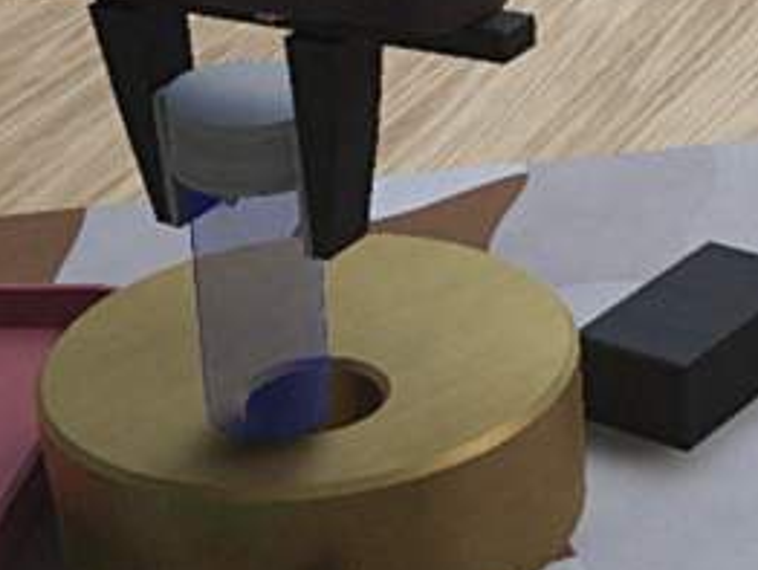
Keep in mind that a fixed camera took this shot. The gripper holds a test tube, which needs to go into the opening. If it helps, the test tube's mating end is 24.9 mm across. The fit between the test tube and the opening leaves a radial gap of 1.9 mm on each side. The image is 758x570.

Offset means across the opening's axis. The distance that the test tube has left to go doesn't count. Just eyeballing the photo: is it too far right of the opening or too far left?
It's too far left.
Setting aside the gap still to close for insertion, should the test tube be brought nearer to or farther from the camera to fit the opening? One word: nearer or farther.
farther
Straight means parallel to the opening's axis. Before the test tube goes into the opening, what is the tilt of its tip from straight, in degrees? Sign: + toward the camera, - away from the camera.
-3°
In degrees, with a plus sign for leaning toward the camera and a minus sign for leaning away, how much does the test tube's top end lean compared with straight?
+3°
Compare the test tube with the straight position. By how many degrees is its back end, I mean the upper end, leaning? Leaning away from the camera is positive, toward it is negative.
-3°
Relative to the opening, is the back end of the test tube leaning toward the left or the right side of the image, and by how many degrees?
Toward the right side, 3 degrees
